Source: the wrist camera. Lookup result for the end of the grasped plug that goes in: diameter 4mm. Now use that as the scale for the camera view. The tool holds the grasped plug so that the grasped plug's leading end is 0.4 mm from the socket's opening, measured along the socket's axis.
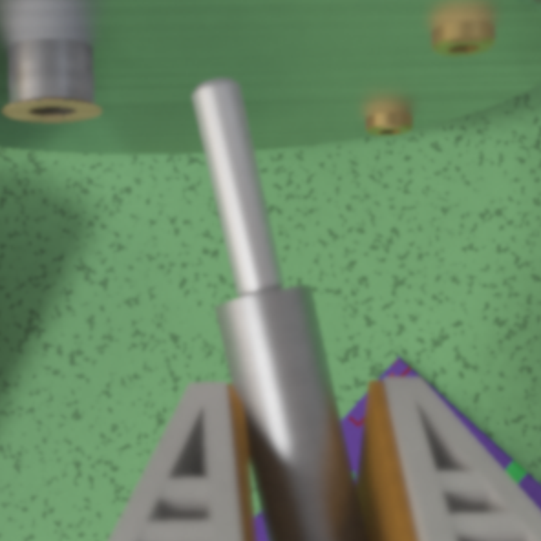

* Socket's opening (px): (52, 111)
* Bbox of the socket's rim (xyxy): [28, 105, 76, 116]
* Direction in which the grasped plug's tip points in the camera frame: [-0.22, -0.97, -0.02]
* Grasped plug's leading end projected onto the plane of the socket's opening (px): (214, 78)
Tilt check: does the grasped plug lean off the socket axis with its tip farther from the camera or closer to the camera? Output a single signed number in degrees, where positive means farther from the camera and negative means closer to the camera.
1
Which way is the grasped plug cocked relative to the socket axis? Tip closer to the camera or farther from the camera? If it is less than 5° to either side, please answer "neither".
neither
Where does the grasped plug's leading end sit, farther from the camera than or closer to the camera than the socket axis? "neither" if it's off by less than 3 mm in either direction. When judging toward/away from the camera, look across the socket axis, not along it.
Closer
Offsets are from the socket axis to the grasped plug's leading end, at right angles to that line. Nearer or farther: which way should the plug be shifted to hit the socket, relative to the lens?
Farther
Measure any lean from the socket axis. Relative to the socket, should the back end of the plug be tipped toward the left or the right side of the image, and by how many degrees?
Toward the left side, 12 degrees
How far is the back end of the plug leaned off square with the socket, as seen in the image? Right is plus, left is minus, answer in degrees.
12°
